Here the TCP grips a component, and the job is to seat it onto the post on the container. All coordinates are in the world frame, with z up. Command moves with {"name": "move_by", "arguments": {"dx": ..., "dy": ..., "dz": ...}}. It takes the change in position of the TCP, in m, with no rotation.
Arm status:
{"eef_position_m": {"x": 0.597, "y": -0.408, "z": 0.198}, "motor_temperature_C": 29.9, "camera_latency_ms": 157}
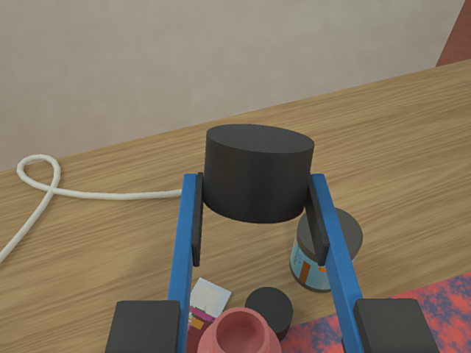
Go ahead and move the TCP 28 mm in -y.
{"name": "move_by", "arguments": {"dx": 0.000, "dy": -0.028, "dz": 0.000}}
